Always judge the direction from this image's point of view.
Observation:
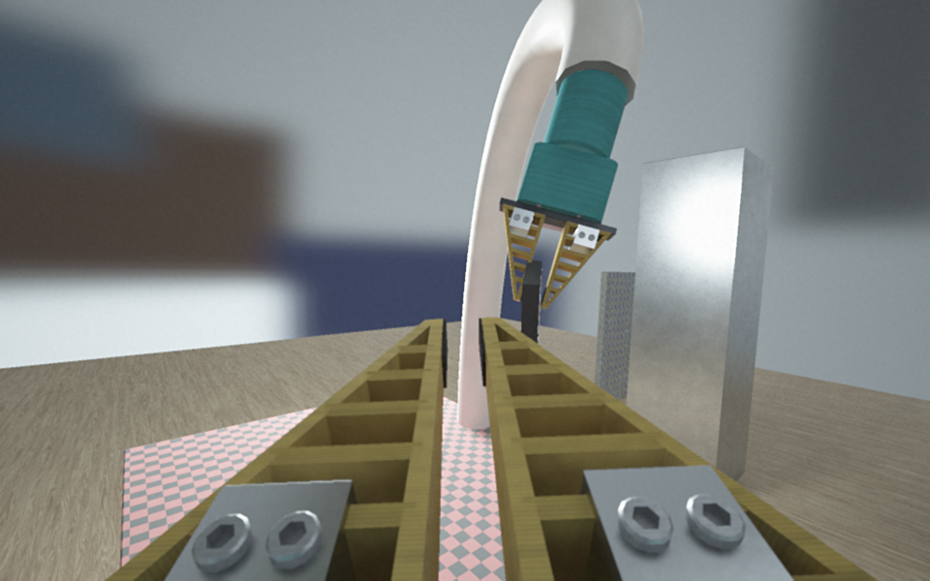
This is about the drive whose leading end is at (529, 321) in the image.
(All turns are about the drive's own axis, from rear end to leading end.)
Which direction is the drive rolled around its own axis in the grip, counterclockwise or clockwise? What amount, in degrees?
counterclockwise, 14°
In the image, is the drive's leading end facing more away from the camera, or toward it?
toward
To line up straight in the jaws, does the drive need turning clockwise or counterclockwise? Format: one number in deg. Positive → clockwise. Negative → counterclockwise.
14
